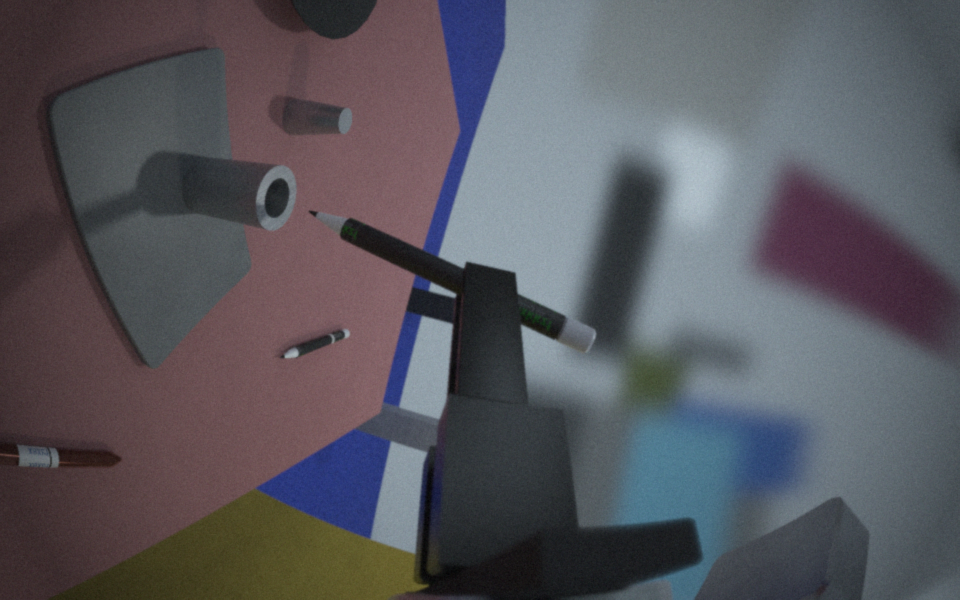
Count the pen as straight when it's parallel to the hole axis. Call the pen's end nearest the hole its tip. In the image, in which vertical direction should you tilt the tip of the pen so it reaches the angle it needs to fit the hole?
Down
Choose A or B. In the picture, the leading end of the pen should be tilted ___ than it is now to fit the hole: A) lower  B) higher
A
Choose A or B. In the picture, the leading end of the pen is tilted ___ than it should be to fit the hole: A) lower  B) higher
B
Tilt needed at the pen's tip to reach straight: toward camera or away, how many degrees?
Toward, 4.4°
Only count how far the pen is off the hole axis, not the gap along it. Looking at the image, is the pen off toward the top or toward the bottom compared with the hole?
It's off toward the bottom of the image.
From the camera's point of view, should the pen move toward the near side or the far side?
Toward the near side.
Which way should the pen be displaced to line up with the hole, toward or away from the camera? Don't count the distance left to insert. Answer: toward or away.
toward
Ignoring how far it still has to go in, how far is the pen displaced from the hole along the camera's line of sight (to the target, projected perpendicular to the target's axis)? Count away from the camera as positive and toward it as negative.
+8.1 mm
